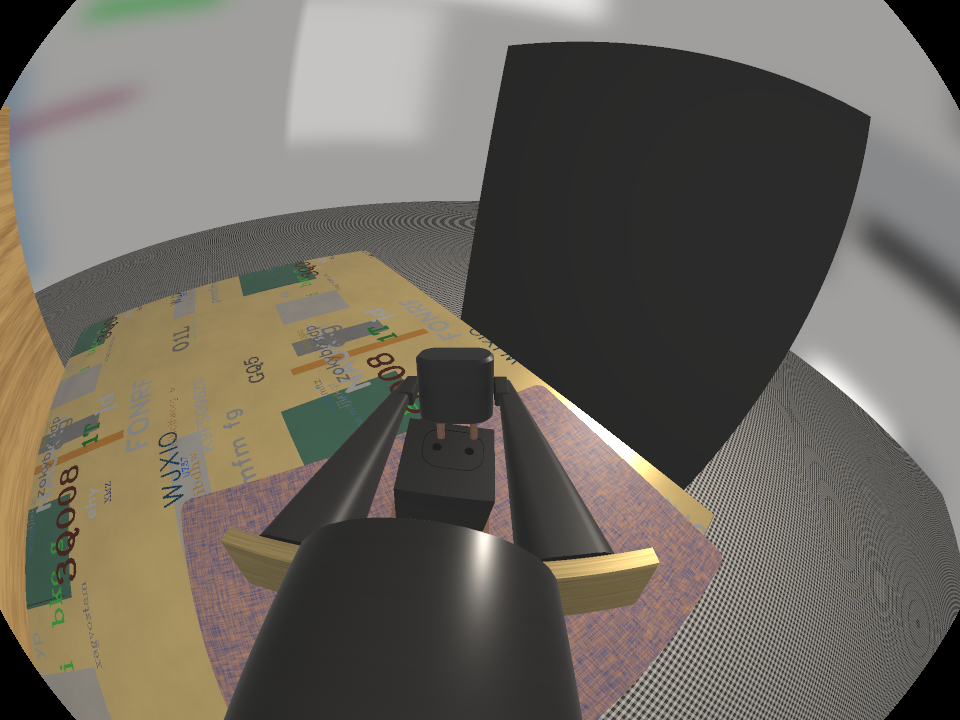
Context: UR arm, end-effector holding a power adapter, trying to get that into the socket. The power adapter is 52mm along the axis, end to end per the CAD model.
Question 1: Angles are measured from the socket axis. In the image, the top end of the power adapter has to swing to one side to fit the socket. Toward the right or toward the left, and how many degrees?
Toward the right, 10°
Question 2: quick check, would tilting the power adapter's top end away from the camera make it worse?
yes
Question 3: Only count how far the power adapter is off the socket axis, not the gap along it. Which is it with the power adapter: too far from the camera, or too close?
Too far from the camera, 5.2 mm.
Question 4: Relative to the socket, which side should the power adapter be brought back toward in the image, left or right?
Left
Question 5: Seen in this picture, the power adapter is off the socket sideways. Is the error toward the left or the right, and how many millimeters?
Toward the right, 1.5 mm
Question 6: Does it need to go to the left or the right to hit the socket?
left
